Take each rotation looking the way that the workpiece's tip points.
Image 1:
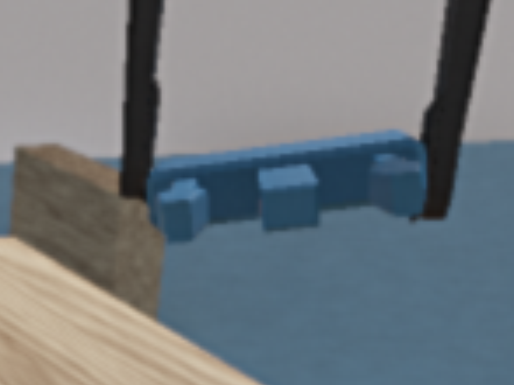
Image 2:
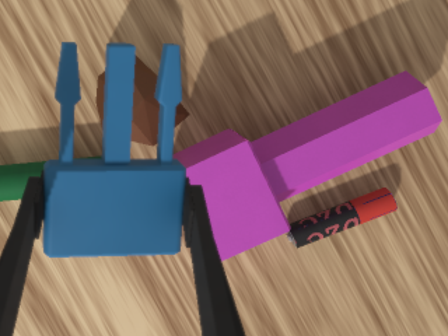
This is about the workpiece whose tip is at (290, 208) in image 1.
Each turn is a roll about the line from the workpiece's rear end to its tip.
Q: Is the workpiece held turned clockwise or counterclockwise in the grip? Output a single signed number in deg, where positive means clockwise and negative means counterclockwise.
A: 11

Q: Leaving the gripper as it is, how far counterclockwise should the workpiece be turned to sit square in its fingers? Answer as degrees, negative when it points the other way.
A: 11

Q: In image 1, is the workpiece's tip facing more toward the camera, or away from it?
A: Toward
